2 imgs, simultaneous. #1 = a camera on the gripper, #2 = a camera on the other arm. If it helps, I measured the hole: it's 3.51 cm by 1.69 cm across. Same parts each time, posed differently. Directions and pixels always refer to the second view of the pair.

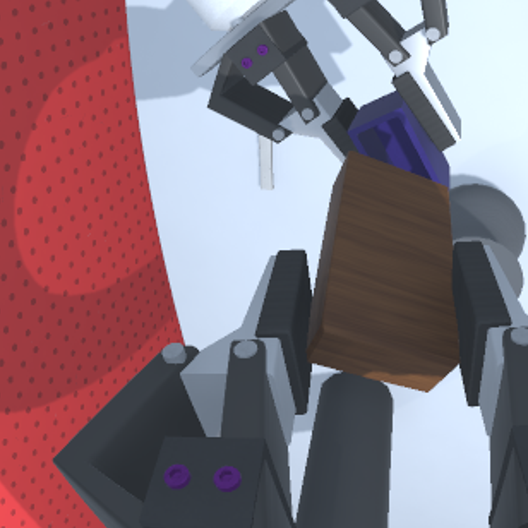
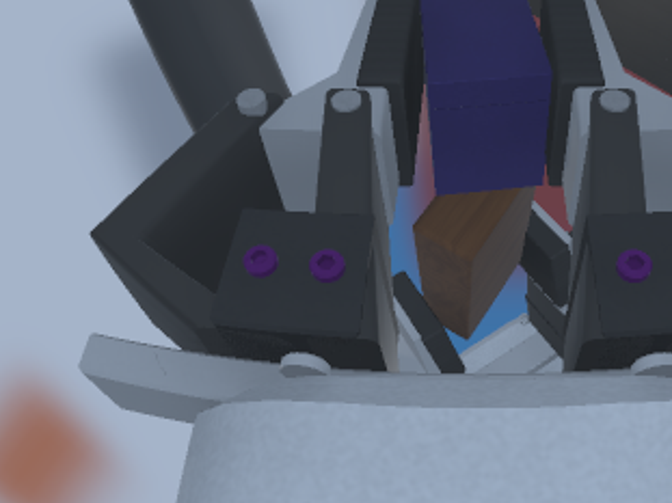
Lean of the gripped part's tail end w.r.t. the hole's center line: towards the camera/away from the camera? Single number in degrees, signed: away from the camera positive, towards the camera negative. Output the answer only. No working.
11.2

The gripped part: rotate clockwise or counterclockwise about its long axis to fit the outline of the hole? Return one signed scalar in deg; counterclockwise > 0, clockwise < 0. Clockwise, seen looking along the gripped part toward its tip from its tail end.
-38.3

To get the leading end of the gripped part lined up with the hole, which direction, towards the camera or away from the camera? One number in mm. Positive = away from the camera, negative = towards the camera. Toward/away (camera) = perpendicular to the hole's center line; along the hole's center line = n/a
2.4

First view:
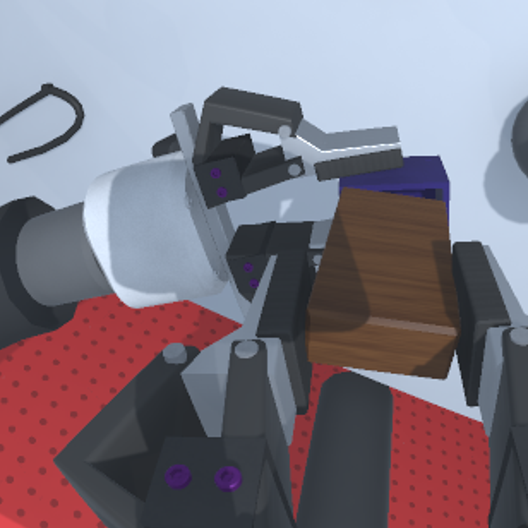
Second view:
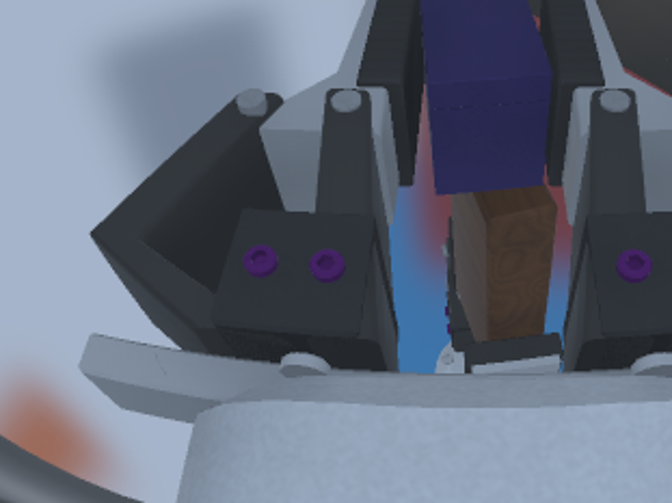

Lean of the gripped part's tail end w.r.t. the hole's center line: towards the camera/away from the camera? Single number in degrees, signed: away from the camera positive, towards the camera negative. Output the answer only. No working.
-4.6

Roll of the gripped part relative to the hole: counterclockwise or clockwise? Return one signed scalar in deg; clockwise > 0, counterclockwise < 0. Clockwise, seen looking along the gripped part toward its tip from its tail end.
9.8

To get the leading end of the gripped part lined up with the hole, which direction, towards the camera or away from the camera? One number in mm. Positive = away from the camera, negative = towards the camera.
1.2

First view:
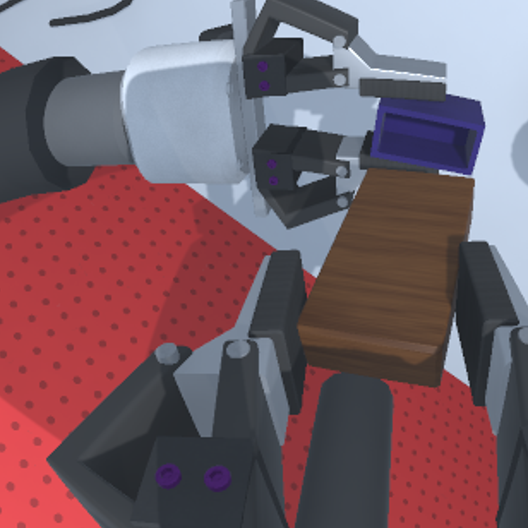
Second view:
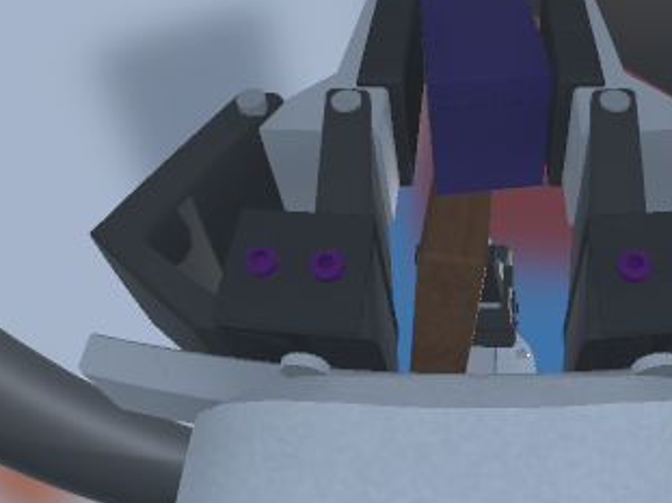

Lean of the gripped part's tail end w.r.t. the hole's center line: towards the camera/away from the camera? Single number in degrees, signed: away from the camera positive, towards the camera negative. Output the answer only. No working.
-7.5

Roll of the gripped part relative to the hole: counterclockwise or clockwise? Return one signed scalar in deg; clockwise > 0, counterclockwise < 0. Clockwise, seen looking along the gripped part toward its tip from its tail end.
-11.0

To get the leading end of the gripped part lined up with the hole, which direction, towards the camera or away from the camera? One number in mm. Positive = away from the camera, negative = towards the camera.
0.4

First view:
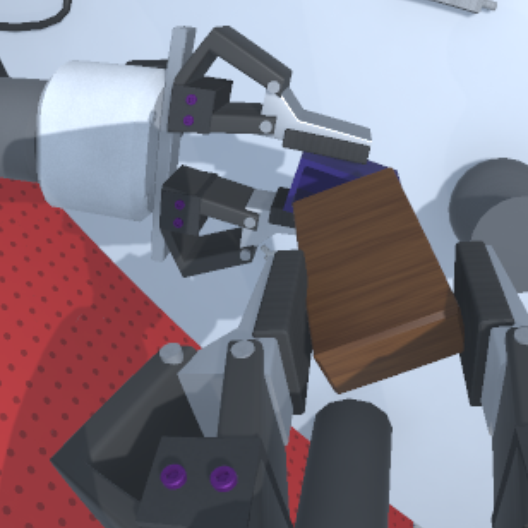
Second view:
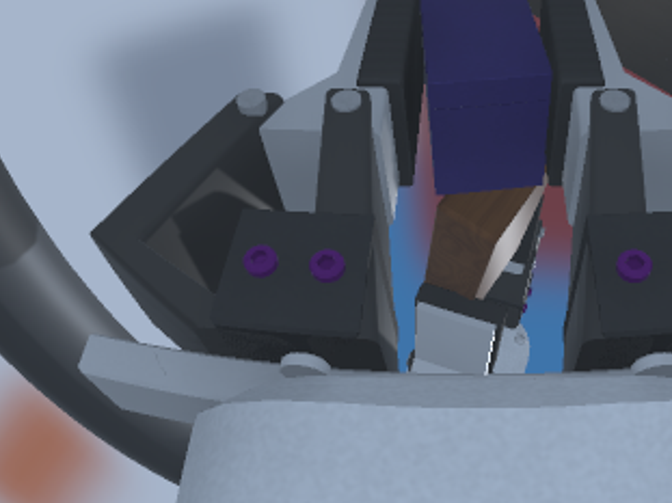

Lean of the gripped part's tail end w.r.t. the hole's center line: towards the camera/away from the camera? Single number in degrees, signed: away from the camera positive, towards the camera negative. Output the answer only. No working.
11.2

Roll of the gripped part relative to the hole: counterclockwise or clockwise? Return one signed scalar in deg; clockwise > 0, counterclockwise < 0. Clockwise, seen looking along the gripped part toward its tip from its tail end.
-38.8

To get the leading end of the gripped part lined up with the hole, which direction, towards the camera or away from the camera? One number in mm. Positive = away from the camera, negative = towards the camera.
-1.0

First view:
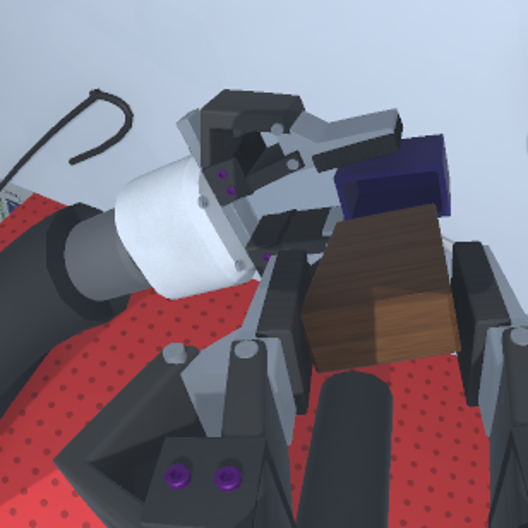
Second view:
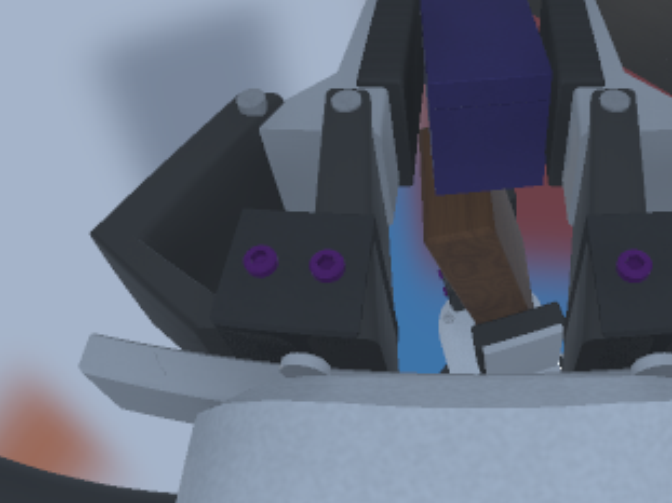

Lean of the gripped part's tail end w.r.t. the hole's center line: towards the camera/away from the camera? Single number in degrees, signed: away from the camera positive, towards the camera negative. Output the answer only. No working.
7.3

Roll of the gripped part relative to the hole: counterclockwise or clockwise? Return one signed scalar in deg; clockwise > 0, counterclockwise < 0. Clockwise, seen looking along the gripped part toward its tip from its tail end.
-2.3

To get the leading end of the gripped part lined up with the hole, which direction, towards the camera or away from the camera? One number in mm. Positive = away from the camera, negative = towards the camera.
1.2

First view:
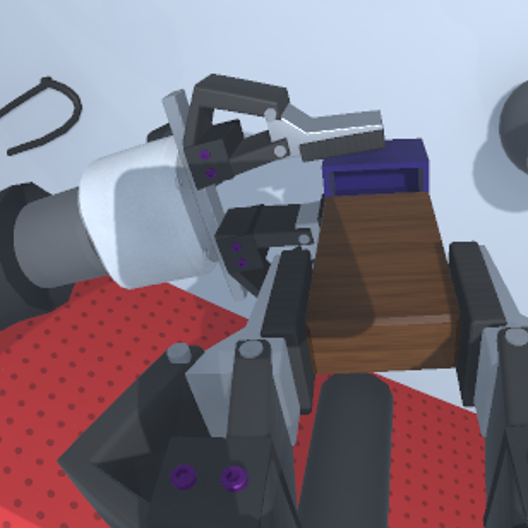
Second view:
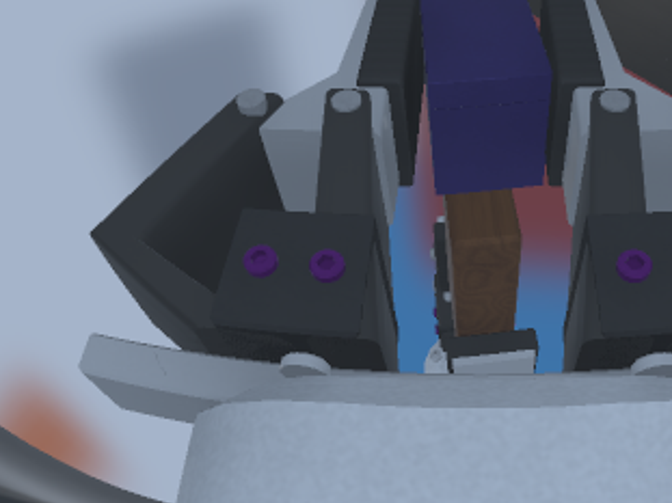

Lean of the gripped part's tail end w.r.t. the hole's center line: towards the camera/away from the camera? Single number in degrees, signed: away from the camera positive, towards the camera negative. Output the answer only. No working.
0.0

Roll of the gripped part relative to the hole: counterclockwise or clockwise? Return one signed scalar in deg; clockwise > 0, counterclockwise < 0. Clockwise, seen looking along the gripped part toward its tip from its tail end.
0.0

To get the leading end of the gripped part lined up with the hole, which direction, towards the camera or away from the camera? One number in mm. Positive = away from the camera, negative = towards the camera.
0.0
